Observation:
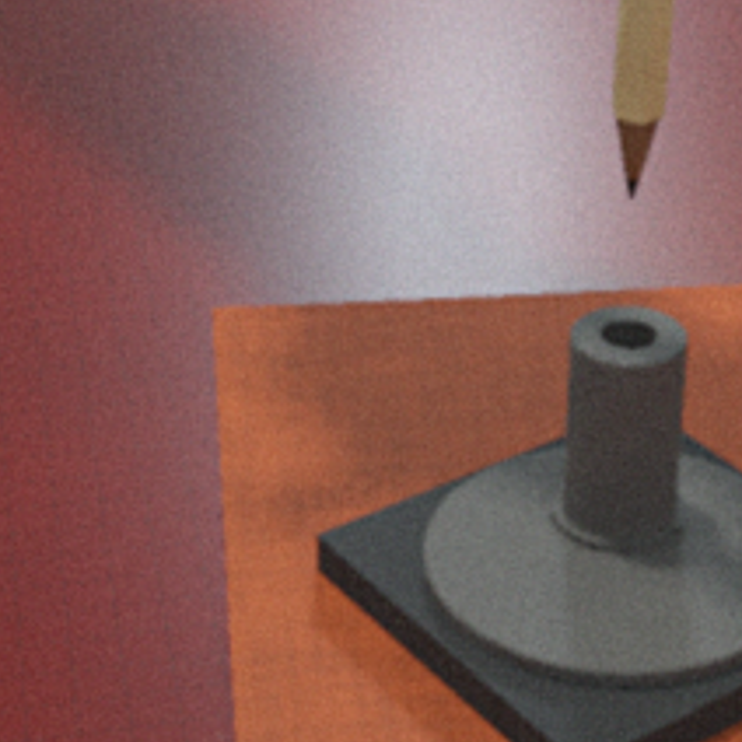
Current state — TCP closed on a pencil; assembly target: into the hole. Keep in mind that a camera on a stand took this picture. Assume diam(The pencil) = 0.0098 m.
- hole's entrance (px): (629, 334)
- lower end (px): (631, 197)
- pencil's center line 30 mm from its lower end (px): (642, 48)
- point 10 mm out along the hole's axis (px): (632, 286)
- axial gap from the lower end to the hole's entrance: 27 mm
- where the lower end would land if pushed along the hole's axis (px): (623, 329)
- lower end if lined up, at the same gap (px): (637, 202)
